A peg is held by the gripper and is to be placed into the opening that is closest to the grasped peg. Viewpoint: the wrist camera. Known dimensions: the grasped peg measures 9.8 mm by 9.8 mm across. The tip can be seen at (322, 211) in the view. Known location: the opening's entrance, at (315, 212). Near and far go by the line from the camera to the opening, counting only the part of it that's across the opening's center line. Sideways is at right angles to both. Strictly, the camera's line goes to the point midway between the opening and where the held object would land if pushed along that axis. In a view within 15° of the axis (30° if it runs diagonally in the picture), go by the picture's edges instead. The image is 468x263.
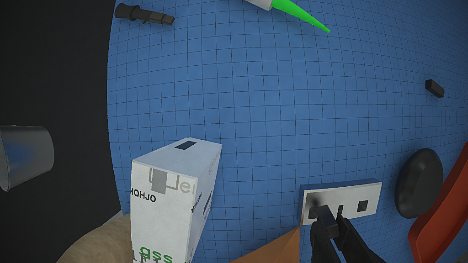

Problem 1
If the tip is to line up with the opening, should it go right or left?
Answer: left
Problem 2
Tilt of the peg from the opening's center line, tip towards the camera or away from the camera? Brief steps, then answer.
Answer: Tip at (322, 211)
20 mm back along its center line: (328, 226)
If it were straight, that would be at (333, 225)
The difference has a component of 2.5 px towards the camera
At about 1.13 px/mm, that's 2.5 / 1.13 = 2.2 mm
Its rear end leans asin(2.2 / 20) = 6° that way, so its tip points away from the camera
So: away
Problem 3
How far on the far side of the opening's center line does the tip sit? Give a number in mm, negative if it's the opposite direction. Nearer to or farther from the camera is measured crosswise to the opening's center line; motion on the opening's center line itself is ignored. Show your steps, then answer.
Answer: Tip at (322, 211), opening at (315, 212)
Gap along the axis ≈ 5.4 mm
Pushed straight in, it lands at (319, 208)
Its miss has a component of 0.8 px towards the camera
Scale that way ≈ 1.05 px/mm
Offset = 0.8 / 1.05 = 0.8 mm
So: -0.8
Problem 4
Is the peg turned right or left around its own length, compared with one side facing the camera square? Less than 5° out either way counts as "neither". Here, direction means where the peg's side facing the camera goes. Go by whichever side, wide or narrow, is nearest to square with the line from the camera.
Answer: right
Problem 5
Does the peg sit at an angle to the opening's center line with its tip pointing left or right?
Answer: right
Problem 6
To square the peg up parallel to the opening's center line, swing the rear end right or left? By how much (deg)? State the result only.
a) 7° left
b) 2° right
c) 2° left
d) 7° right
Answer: d
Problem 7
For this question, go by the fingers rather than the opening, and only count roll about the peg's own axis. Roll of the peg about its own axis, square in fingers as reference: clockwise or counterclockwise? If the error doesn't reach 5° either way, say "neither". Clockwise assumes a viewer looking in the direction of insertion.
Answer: counterclockwise
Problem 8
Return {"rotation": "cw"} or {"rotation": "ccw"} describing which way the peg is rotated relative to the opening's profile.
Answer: {"rotation": "ccw"}
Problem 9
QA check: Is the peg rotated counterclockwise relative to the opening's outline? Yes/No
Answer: Yes
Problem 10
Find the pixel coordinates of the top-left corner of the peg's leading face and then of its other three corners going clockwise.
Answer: (315, 208), (326, 204), (328, 214), (317, 218)
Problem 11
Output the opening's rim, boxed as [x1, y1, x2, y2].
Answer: [307, 206, 322, 219]
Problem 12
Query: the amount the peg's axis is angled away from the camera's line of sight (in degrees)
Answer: 31°
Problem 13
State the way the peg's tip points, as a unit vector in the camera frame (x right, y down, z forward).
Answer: [0.21, -0.07, 0.98]
